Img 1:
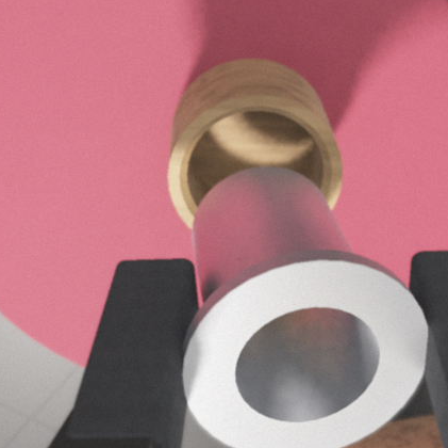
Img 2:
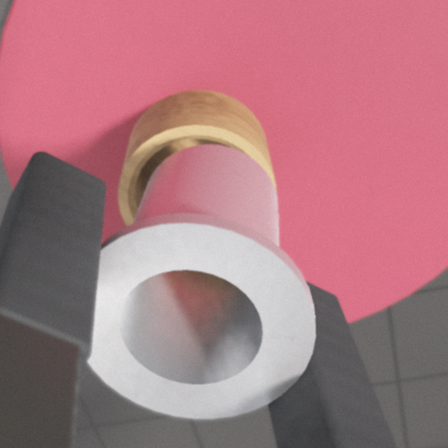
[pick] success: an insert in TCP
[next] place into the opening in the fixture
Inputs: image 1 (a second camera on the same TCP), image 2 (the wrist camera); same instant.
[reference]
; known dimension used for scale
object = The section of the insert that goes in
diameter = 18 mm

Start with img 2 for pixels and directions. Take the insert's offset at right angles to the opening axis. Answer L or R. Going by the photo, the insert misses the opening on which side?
R

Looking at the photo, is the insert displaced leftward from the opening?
No

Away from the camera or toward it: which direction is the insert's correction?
Away from the camera.

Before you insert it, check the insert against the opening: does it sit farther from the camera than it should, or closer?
Closer

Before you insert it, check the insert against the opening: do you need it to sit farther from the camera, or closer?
Farther

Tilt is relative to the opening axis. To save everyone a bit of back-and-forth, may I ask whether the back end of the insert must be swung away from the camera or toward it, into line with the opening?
Away

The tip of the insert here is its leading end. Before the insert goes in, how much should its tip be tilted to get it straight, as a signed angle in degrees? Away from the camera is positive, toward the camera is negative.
-2°

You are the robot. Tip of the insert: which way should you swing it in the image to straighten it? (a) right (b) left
b
